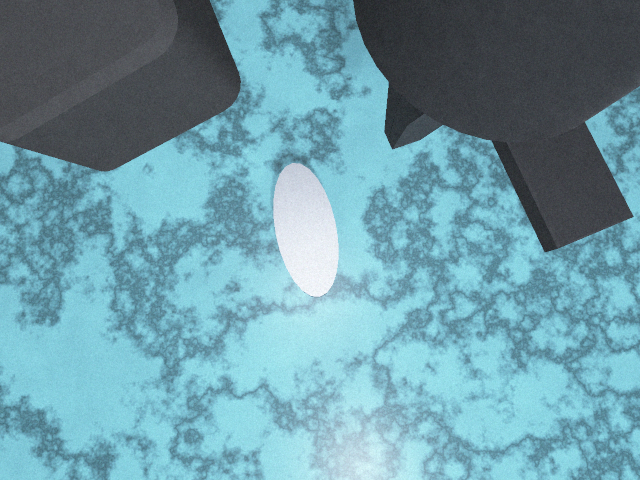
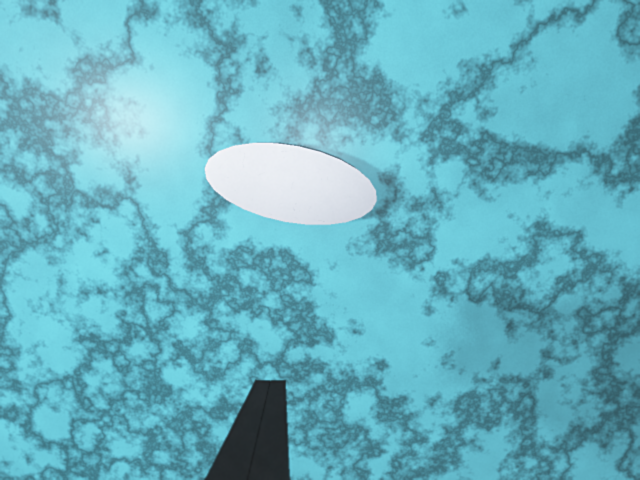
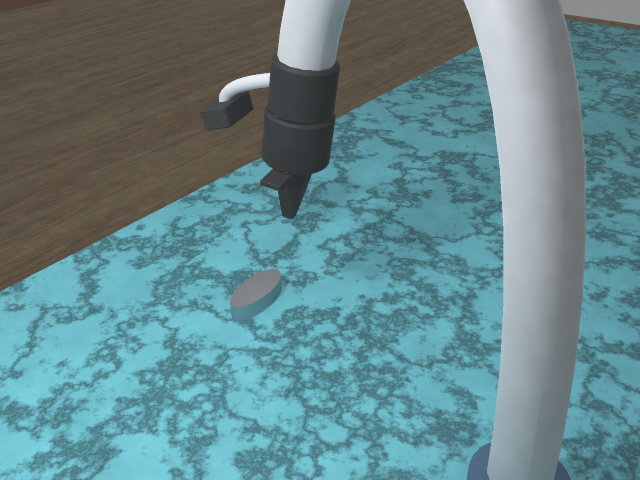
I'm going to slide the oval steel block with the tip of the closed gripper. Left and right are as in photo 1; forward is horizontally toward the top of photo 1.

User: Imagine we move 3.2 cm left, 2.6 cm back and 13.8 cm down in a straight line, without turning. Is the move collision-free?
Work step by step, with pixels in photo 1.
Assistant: Path of the gripper's tip: (401, 136) to (322, 244)
Height above the table: 13.1 cm to -0.6 cm
After 11.5 cm, a finger hits the oval steel block at (335, 224).
Answer: No.
